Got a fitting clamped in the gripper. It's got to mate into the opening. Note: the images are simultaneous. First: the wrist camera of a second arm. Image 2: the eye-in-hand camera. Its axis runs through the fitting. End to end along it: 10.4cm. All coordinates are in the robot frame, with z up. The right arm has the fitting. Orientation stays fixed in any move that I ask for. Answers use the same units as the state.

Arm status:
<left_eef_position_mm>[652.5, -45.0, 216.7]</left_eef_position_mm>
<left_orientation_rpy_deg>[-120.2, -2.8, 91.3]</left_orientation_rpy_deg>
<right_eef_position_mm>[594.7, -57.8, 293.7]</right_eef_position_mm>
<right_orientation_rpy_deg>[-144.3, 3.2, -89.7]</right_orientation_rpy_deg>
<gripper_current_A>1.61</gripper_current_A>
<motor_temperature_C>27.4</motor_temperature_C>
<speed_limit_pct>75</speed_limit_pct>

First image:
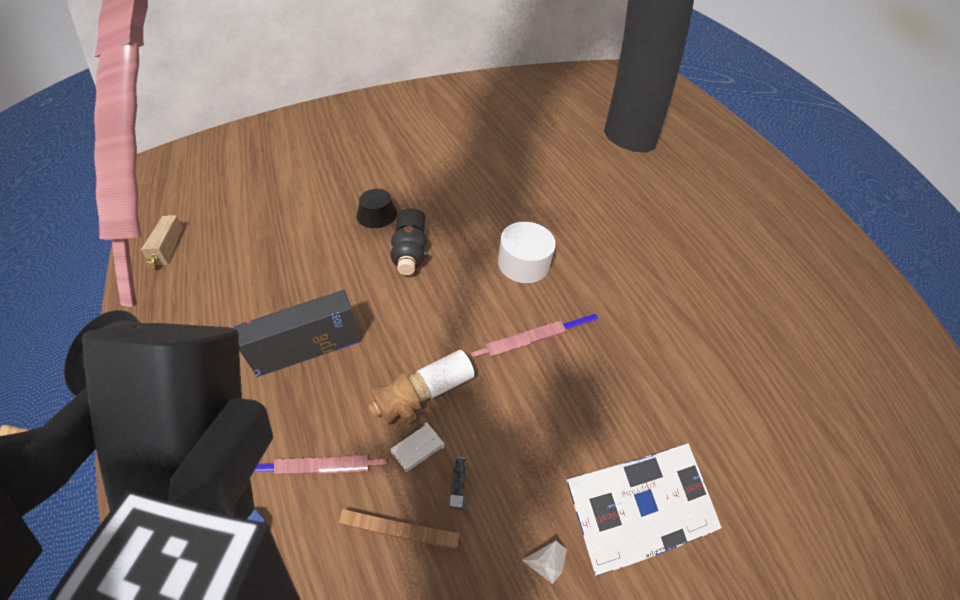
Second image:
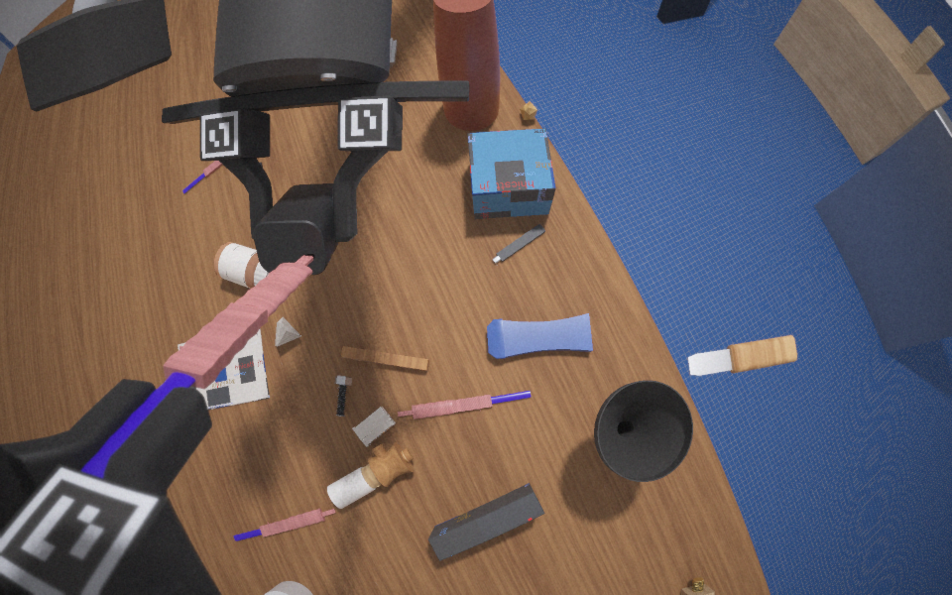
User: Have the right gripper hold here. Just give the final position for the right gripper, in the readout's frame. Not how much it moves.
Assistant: [594.7, -57.8, 293.7]
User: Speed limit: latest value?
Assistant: 75%
